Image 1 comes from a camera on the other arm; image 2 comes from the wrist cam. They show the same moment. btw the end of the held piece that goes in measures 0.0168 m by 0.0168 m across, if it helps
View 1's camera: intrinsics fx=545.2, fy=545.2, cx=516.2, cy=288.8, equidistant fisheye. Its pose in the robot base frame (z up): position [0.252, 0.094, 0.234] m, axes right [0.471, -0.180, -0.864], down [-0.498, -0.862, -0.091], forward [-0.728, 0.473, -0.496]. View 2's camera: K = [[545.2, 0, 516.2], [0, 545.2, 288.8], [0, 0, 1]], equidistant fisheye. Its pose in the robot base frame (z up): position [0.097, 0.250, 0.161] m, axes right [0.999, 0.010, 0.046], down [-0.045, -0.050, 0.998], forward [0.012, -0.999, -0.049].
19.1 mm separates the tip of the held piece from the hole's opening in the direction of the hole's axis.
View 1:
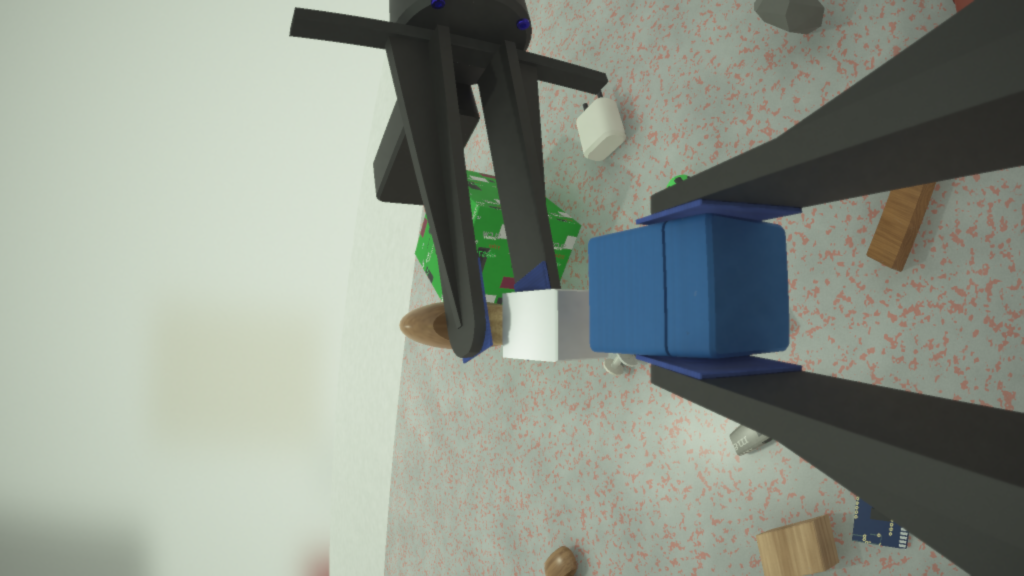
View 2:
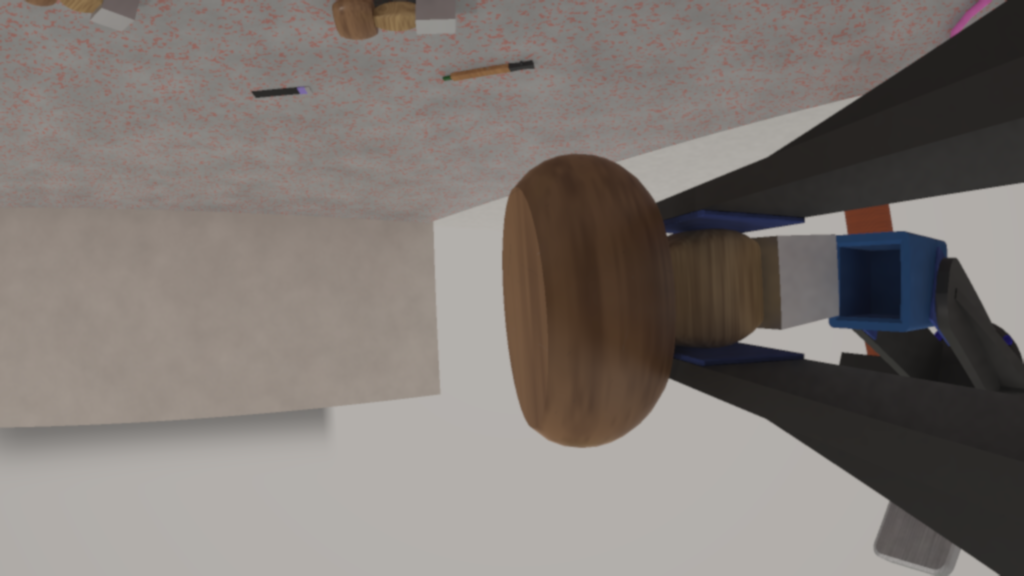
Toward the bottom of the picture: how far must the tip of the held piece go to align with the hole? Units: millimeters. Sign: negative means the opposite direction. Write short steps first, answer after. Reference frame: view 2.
Tip at [807, 275], hole at [868, 281]
Gap along the axis ≈ 19.1 mm
Pushed straight in, it lands at [846, 276]
Its miss has a component of 4.1 px toward the top of the picture
Scale that way ≈ 4.18 px/mm
Offset = 4.1 / 4.18 = 1.0 mm
Final answer: 1.0
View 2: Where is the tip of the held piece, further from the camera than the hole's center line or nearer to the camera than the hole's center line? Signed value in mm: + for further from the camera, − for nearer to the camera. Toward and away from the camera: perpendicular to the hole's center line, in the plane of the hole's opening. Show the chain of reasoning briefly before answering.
View 2: tip at [807, 275], hole at [868, 281]
View 1: tip at [584, 324], hole at [632, 295]
Let g be the gap along the axis, d the offset away from view 2's camera, and s the offset downward in view 2
s ≈ -1.0 mm
In view 2 it looks 13.8 mm out along the axis: 0.43 g + 0.9 d + 0.01 s = 13.8
In view 1 it looks 12.0 mm out along the axis: 0.66 g + 0.03 d + 0.75 s = 12.0
Solving: g = 19.0 mm, d = 6.3 mm
Final answer: 6.3
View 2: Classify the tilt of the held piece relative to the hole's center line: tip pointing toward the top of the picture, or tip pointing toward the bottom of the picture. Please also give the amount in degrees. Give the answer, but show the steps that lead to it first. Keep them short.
Tip at [807, 275]
50 mm back along its center line: [637, 296]
If it were straight, that would be at [635, 269]
The difference has a component of 27.3 px toward the bottom of the picture
At about 6.39 px/mm, that's 27.3 / 6.39 = 4.3 mm
Its tail end leans asin(4.3 / 50) = 5° that way, so its tip points toward the top of the picture
Final answer: up, 5°
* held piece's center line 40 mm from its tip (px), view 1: [495, 325]
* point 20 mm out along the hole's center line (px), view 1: [577, 299]
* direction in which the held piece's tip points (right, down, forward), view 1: [0.56, -0.05, -0.83]
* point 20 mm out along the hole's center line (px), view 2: [828, 280]
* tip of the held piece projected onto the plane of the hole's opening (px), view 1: [637, 324]
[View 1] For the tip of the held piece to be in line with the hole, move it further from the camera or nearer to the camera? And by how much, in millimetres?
nearer, 1.0 mm
